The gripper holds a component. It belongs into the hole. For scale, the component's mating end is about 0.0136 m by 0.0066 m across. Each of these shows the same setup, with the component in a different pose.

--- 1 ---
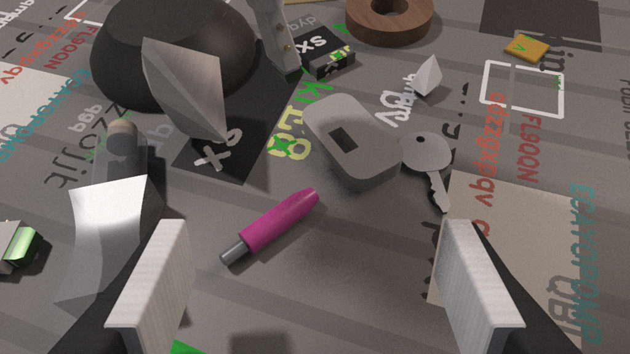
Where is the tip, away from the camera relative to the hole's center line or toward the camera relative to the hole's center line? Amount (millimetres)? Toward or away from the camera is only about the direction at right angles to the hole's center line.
away, 9 mm
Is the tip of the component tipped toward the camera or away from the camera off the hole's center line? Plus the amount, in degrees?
toward, 12 deg
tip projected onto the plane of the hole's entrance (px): [294, 127]
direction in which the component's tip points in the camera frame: [0.25, 0.72, 0.64]

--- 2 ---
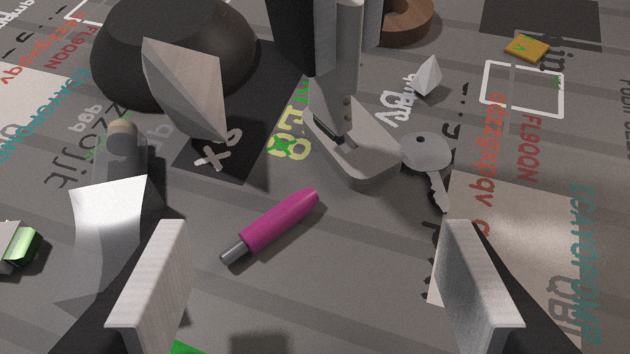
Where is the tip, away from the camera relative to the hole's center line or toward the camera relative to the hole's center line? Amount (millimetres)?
toward, 5 mm
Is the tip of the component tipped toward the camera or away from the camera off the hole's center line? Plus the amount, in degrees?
0 deg
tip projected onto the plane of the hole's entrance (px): [330, 148]
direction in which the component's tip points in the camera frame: [0.03, 0.59, 0.81]

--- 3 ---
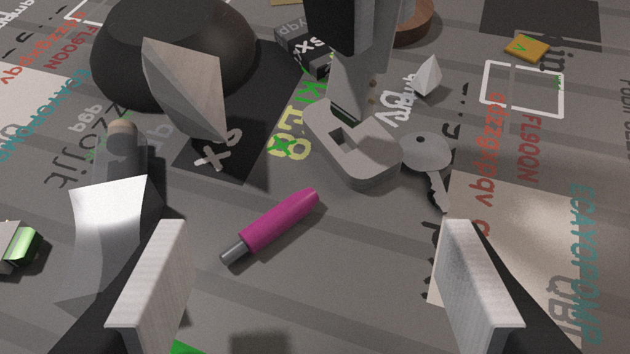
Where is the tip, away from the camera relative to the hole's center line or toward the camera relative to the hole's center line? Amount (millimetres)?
toward, 2 mm
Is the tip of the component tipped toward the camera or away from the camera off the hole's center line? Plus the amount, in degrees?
toward, 5 deg
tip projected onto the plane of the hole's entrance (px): [346, 143]
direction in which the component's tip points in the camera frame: [-0.05, 0.65, 0.76]

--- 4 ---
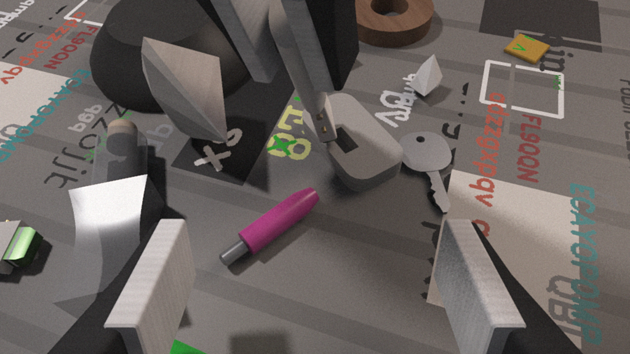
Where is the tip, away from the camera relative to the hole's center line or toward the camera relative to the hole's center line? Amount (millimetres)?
away, 2 mm
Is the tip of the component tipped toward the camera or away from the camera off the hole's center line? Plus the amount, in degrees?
away, 7 deg
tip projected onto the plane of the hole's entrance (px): [328, 135]
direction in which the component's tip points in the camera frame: [0.25, 0.48, 0.84]

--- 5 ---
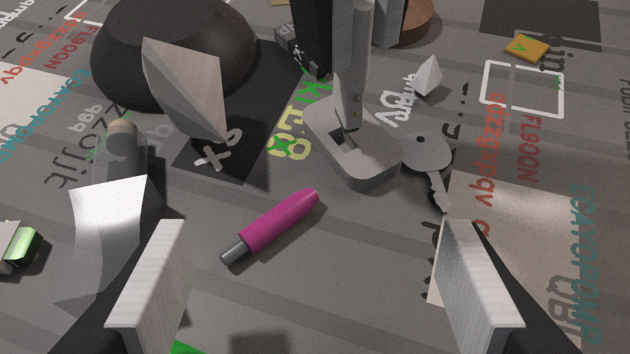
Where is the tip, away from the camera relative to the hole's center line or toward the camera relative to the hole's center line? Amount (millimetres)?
away, 5 mm
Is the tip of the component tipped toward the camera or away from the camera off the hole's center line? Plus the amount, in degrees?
0 deg
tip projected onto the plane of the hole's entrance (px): [346, 131]
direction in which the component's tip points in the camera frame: [0.03, 0.59, 0.81]

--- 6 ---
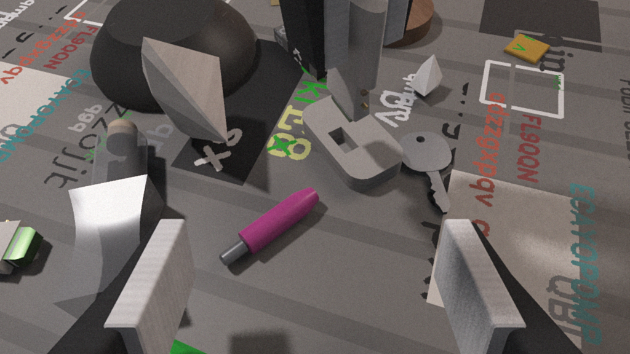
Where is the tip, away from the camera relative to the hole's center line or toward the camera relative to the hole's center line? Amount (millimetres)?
toward, 1 mm
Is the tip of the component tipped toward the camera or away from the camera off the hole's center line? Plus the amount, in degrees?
away, 12 deg
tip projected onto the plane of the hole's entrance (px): [346, 142]
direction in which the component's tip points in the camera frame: [0.05, 0.40, 0.91]
